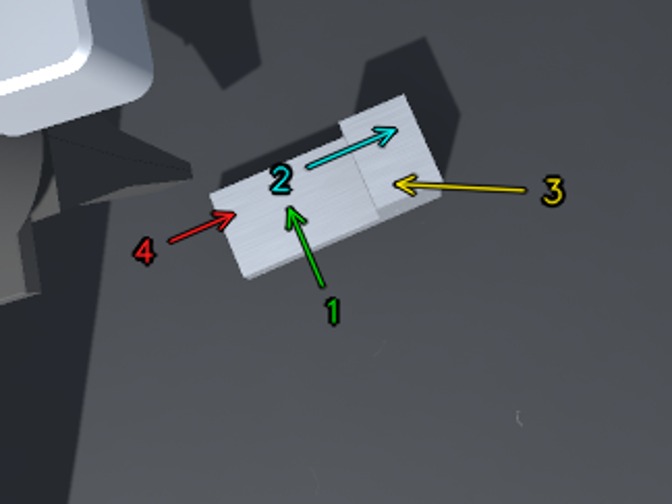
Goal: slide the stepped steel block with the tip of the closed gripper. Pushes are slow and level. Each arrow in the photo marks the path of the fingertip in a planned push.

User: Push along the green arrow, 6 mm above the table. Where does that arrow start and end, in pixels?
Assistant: From [322, 286] to [289, 209]

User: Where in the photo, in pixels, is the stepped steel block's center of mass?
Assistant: [350, 181]

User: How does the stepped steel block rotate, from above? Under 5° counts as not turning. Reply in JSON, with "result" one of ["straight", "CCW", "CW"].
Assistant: {"result": "CW"}
